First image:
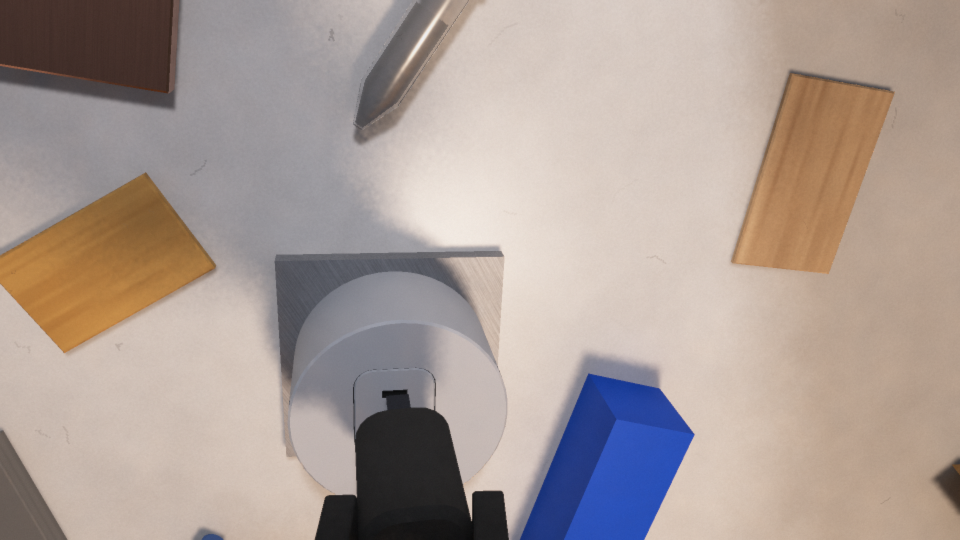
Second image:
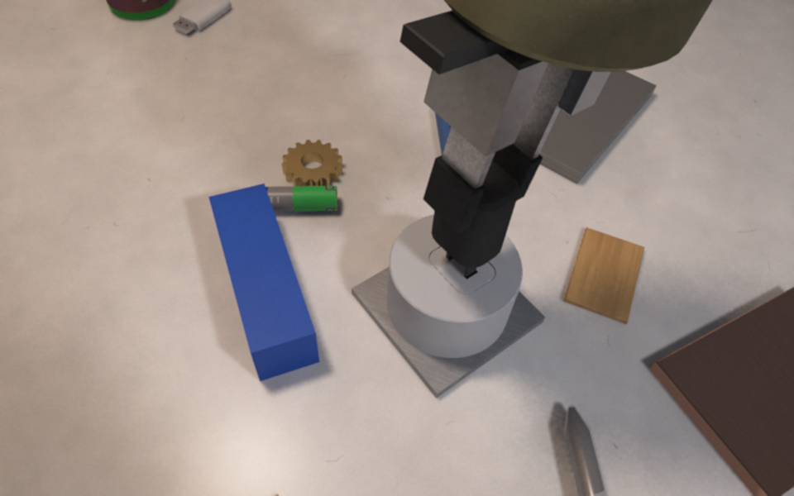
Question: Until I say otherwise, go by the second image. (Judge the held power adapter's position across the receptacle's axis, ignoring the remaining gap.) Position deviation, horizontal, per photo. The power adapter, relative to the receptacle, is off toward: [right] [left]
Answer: Left

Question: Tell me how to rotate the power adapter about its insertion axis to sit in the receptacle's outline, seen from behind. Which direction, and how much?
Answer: Clockwise, 3 degrees
